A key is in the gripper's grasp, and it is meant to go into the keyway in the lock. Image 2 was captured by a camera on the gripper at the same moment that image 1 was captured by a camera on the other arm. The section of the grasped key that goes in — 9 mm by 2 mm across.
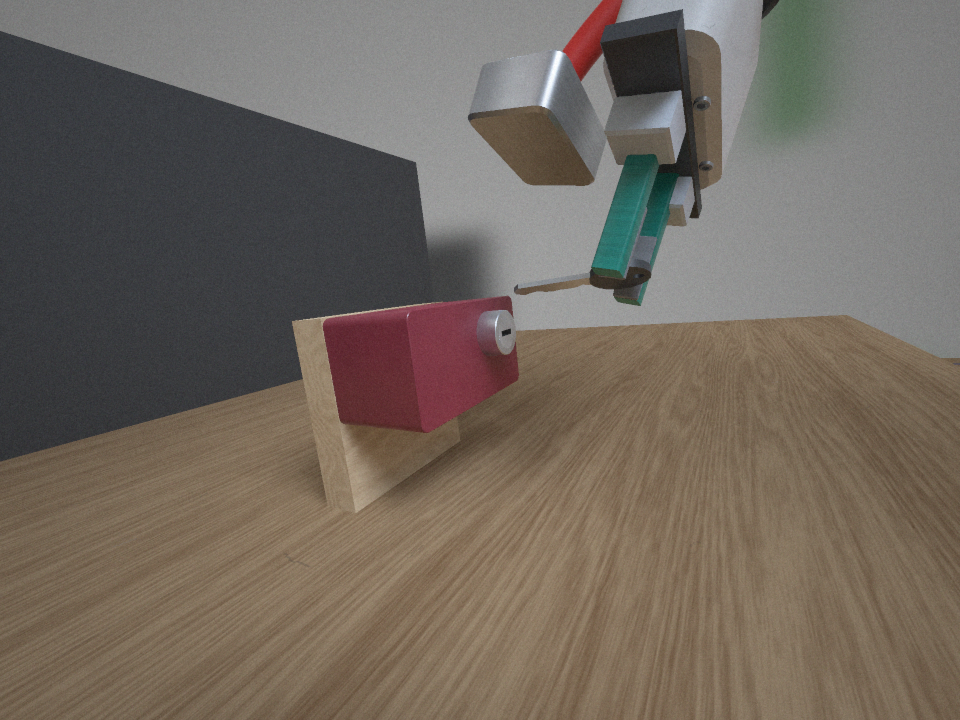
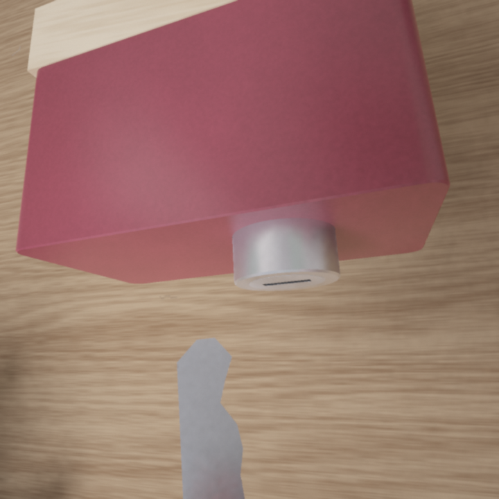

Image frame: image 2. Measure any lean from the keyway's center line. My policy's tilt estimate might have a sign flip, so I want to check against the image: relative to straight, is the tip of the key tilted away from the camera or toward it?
The tip is tilted away from the camera.
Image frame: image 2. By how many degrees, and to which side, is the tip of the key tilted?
4° to the left
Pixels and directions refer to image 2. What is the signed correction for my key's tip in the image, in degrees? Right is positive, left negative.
4°
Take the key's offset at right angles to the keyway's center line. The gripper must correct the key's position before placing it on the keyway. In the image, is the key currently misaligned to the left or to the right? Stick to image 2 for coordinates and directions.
To the left
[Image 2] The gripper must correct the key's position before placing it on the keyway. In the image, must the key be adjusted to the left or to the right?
To the right
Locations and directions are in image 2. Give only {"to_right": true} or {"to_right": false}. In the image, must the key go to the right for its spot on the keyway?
{"to_right": true}
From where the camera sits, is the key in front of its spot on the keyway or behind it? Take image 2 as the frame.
in front
